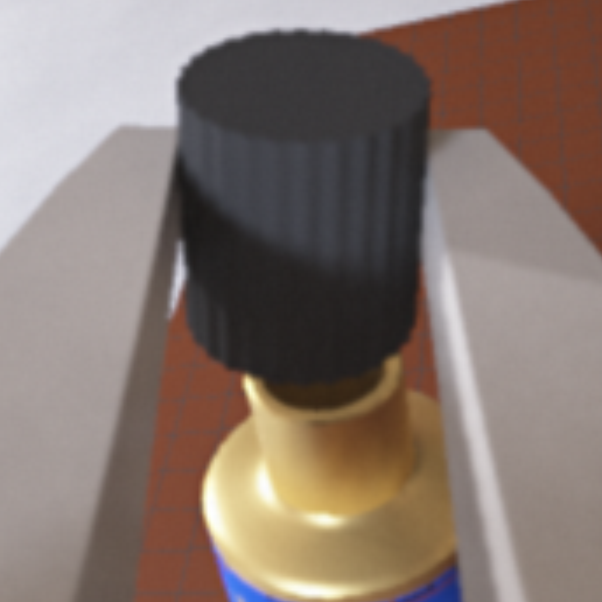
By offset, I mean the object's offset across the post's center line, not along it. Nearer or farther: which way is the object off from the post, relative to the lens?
Nearer
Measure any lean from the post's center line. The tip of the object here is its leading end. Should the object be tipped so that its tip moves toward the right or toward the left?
Its tip should move toward the right.
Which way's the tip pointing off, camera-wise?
Toward the camera.
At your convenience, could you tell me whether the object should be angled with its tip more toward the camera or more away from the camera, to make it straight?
Away
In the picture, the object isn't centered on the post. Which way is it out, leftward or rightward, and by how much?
Leftward, 1.4 mm
